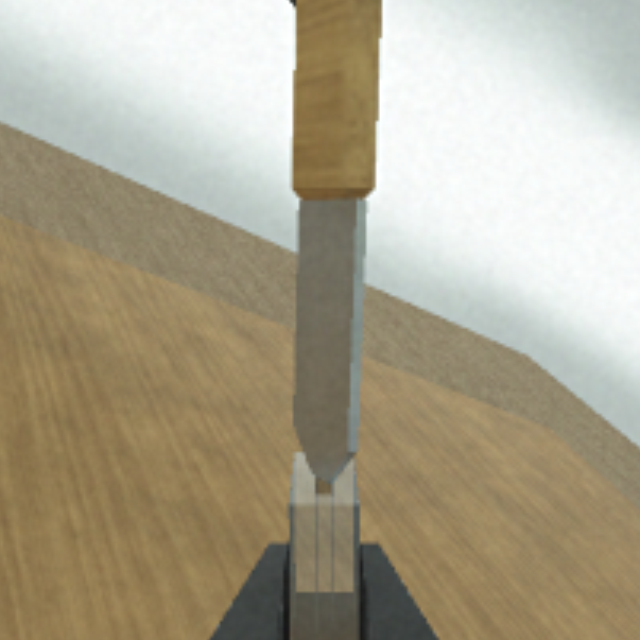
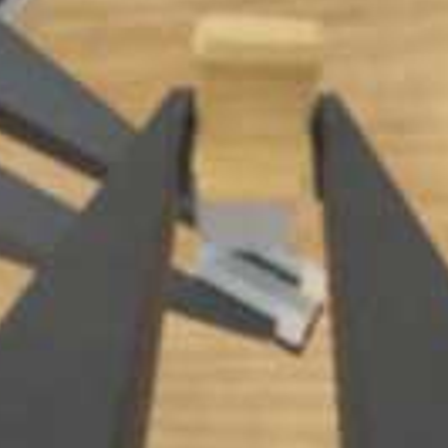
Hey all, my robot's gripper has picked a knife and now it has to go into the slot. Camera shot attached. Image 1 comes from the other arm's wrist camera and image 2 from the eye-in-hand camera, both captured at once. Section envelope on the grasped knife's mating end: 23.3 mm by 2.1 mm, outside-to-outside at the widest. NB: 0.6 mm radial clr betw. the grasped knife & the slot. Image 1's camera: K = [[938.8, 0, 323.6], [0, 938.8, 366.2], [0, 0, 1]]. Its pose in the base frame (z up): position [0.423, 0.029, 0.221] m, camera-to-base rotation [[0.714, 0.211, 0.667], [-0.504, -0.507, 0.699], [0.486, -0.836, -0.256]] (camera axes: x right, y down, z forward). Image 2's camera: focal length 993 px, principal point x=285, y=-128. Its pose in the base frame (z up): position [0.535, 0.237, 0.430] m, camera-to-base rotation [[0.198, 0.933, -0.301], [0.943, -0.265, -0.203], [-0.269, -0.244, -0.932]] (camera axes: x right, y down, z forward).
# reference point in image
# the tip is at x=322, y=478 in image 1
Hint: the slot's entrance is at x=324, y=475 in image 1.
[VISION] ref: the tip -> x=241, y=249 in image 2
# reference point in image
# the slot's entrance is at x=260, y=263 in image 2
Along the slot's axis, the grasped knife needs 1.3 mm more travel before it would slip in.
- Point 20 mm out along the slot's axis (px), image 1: x=324, y=376
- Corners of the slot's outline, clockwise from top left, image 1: x=316, y=458, x=331, y=458, x=332, y=495, x=315, y=495
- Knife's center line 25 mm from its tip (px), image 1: x=326, y=348
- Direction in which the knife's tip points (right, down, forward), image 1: [-0.03, 0.99, 0.16]
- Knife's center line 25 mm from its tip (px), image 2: x=244, y=221
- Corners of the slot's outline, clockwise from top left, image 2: x=224, y=235, x=303, y=279, x=297, y=290, x=218, y=246
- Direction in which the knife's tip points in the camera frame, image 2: [-0.06, 0.59, 0.81]
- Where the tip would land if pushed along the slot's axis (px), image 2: x=241, y=251
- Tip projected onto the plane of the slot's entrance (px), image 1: x=322, y=485
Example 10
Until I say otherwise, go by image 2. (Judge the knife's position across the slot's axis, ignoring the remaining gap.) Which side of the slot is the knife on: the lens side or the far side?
the far side
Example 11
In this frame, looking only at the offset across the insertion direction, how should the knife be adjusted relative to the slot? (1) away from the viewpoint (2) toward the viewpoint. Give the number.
2
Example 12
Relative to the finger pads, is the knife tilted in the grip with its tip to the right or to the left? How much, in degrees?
1° left
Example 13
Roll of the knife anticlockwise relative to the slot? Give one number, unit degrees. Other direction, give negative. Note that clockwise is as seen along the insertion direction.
27
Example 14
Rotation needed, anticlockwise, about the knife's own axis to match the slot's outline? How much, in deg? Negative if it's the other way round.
-27
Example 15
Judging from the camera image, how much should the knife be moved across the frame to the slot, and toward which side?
5.2 mm toward the right
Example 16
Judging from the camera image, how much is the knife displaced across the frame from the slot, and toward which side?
5.2 mm toward the left
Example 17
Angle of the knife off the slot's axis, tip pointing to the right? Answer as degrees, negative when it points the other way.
-1
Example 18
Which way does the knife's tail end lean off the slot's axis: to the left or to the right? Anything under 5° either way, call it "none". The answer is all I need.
none
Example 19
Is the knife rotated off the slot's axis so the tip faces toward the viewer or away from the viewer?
Away
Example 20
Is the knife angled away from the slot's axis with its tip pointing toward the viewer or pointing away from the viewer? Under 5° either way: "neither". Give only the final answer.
neither
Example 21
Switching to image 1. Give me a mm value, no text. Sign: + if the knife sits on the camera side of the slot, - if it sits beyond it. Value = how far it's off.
5.9
